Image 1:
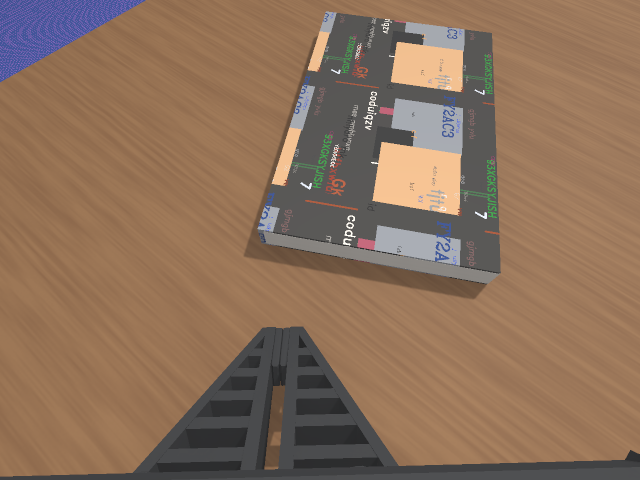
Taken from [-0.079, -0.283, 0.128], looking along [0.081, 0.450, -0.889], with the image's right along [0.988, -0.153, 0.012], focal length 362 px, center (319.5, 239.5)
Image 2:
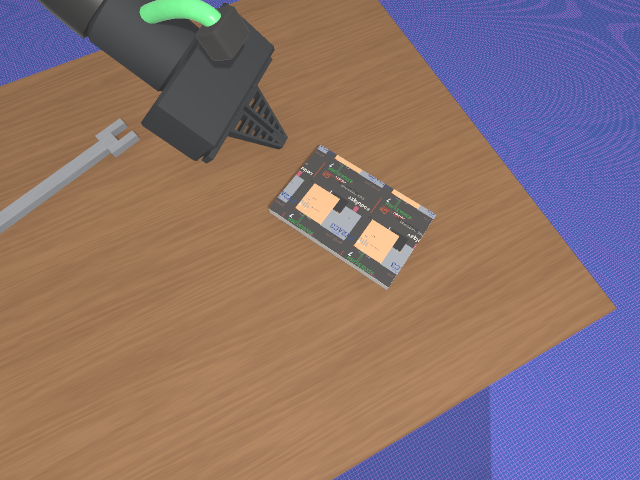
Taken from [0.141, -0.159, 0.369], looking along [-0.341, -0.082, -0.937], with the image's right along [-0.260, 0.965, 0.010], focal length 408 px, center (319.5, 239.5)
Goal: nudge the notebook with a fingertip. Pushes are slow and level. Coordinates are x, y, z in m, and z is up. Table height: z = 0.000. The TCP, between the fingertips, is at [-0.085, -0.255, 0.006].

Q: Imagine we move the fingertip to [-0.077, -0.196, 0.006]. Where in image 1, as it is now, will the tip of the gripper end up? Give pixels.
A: [288, 188]

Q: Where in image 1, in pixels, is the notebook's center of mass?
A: [392, 124]

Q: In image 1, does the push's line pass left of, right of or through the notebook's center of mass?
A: Left of it

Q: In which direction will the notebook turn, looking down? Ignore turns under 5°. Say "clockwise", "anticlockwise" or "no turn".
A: clockwise

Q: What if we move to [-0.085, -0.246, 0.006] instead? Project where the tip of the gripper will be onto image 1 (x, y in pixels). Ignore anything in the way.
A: [280, 310]

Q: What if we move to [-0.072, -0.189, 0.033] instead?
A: [294, 126]

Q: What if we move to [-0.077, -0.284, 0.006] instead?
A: [319, 428]
